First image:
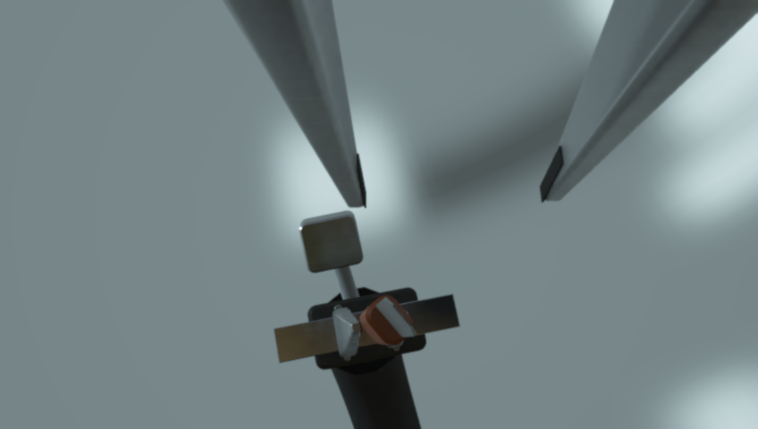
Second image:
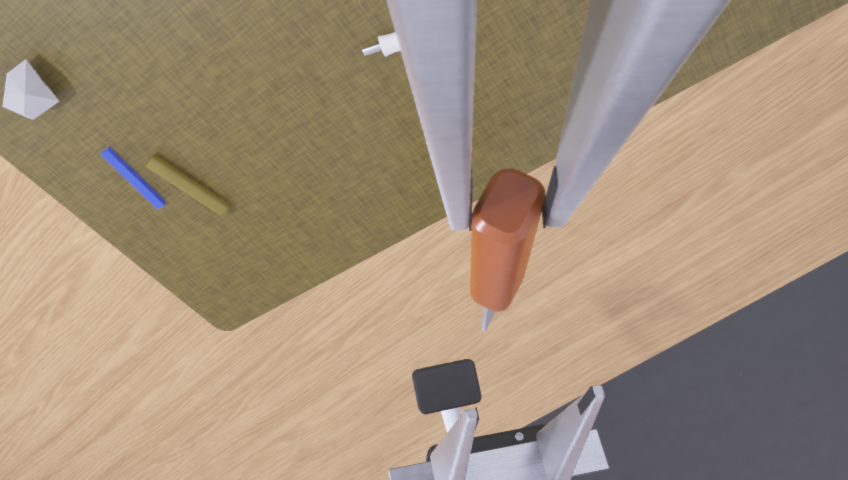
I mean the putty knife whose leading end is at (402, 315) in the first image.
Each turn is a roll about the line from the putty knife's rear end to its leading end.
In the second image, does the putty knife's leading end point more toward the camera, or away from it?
away
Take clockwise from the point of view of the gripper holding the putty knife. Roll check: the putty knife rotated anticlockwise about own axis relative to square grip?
no
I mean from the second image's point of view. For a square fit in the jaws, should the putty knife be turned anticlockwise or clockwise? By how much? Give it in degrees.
anticlockwise, 30°
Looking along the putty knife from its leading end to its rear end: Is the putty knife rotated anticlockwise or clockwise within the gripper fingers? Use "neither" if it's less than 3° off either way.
anticlockwise
